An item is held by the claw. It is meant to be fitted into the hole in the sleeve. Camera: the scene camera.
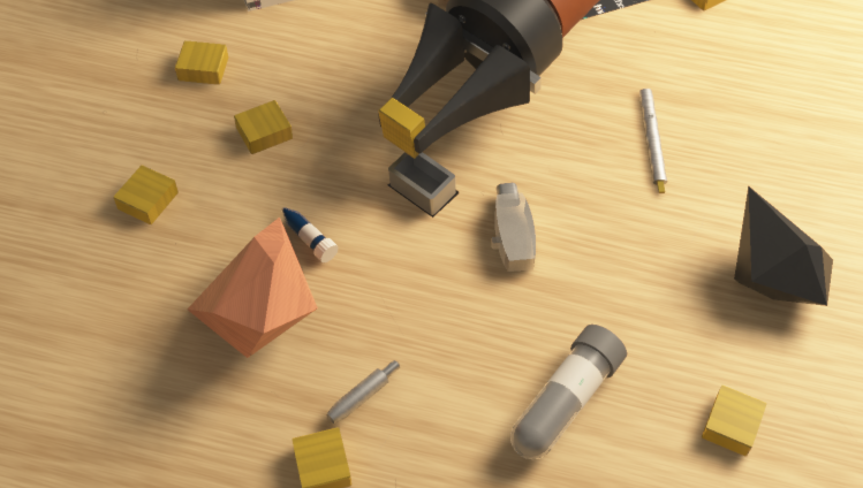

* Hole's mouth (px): (421, 172)
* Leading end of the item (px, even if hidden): (405, 141)
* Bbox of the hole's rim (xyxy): [393, 150, 449, 194]
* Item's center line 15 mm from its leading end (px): (403, 127)
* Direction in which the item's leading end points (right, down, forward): [0.07, 0.49, 0.87]
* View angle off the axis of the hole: 35°
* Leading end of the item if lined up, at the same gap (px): (420, 163)
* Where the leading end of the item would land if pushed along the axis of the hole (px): (406, 150)
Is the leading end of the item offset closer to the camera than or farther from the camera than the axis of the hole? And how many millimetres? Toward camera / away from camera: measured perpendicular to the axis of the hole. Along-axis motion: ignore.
17 mm farther
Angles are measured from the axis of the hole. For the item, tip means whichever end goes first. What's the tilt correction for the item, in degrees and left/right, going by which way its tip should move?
2° left
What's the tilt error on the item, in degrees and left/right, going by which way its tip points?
2° right
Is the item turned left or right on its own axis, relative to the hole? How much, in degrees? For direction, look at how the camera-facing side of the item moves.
0°
